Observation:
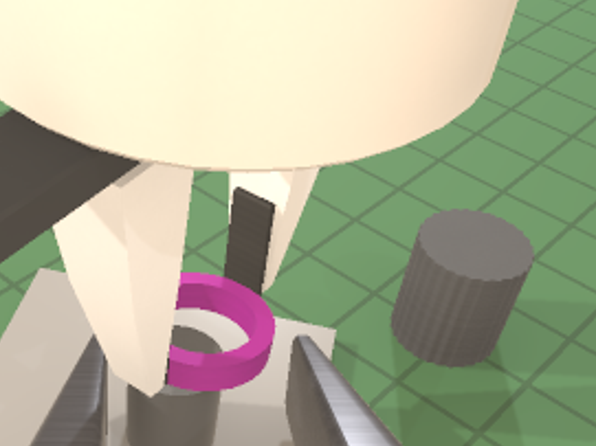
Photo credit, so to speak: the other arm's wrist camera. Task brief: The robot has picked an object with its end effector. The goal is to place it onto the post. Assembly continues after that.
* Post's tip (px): [176, 359]
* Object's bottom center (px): [196, 342]
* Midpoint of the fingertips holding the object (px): [196, 329]
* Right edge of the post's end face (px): [225, 363]
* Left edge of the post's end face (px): [128, 354]
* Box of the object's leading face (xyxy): [124, 297, 269, 392]
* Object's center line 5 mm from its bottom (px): [200, 320]
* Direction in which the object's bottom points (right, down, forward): [-0.09, 0.73, 0.68]
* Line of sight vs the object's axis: 50.4°
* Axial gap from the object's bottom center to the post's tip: 3.4 mm
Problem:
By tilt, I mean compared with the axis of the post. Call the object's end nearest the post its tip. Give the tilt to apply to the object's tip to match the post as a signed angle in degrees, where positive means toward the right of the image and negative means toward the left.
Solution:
+2.5°
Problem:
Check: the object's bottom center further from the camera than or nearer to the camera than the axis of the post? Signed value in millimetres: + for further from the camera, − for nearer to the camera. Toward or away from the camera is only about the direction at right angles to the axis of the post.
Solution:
1.4
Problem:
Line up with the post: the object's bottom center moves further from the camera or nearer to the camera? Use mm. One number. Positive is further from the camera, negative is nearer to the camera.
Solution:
-1.4
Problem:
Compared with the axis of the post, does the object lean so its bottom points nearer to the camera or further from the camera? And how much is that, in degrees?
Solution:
5.0° nearer
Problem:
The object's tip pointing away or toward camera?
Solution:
toward
